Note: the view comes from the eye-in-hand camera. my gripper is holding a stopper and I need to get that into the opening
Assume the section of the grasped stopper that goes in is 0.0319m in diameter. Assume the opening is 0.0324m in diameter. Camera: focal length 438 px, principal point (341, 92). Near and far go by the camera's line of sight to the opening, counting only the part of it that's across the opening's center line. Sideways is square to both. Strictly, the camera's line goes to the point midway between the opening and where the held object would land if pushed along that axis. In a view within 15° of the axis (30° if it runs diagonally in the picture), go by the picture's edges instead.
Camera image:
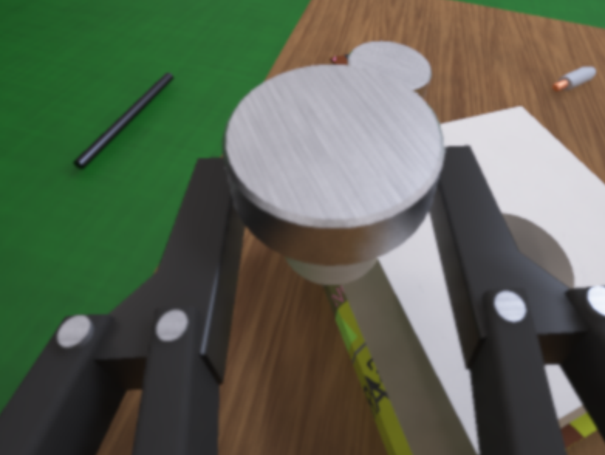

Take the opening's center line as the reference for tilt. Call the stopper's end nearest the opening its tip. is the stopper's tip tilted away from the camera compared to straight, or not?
yes
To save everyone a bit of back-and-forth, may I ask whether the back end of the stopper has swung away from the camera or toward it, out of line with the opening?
Toward
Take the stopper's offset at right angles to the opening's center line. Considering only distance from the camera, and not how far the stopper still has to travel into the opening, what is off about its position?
It is too close to the camera
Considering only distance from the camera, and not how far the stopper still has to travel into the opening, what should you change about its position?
Move it farther from the camera
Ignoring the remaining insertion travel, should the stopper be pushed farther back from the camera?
Yes.
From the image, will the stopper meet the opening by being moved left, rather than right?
No
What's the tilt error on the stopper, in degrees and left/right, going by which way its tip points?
3° right
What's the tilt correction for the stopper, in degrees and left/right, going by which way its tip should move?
3° left
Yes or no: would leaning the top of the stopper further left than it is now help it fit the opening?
no
